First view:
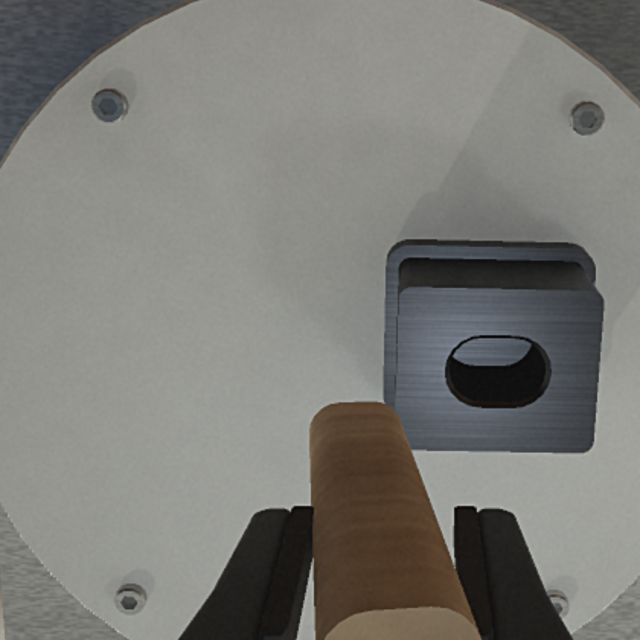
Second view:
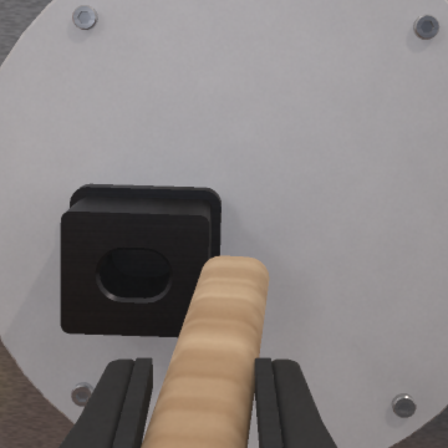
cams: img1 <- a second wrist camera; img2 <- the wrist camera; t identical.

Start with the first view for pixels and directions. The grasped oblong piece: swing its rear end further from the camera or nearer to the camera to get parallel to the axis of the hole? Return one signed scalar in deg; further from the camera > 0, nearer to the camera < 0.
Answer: 9
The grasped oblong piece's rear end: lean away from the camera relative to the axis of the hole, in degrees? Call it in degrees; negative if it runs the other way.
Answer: -9
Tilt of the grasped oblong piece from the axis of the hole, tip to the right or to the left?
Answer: left
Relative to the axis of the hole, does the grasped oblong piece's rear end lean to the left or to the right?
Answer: right
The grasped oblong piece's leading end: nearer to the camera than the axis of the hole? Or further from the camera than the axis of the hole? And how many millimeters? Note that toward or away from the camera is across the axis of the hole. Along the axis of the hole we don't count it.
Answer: 2 mm further
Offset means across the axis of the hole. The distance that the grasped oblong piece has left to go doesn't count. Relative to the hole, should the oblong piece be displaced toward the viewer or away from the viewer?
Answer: Toward the viewer
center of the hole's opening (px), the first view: (498, 372)
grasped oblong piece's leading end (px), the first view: (355, 431)
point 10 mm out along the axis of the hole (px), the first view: (505, 401)
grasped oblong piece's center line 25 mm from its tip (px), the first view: (369, 503)
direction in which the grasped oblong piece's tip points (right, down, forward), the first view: [-0.12, -0.06, 0.99]
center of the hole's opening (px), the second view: (134, 275)
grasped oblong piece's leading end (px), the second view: (235, 276)
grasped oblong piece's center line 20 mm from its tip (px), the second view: (220, 337)
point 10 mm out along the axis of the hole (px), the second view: (125, 292)
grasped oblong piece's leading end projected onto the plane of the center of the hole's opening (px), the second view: (235, 258)
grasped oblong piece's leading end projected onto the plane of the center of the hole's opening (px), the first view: (359, 395)
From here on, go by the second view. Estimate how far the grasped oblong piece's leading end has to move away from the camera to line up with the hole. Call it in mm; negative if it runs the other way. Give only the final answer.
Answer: 8
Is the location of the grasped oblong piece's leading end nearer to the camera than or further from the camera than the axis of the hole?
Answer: nearer
